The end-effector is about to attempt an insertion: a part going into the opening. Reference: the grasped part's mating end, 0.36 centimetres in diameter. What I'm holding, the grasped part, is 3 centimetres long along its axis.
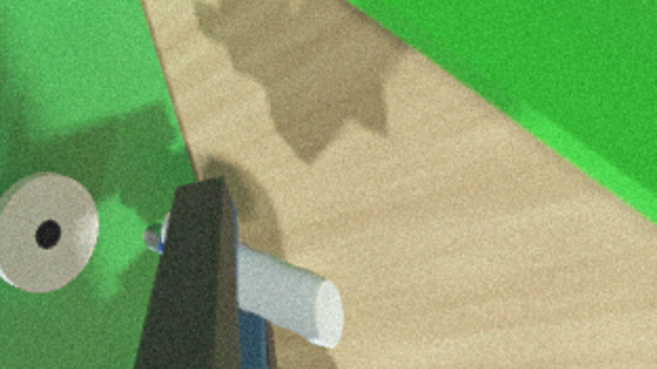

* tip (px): (151, 234)
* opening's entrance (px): (48, 234)
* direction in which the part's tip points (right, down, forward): [-0.71, -0.33, 0.62]
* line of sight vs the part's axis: 48°
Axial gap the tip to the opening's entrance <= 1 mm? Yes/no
no
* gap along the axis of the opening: 10.8 mm
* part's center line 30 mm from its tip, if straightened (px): (313, 297)
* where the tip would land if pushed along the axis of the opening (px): (103, 215)
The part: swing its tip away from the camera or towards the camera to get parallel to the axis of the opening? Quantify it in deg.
away, 7°
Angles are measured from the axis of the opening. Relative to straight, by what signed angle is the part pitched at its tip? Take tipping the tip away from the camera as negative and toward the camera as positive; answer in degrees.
+7°
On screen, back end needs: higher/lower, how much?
Higher, 2°
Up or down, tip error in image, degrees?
Up 2°
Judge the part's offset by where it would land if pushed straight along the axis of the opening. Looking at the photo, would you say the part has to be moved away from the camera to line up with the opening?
No
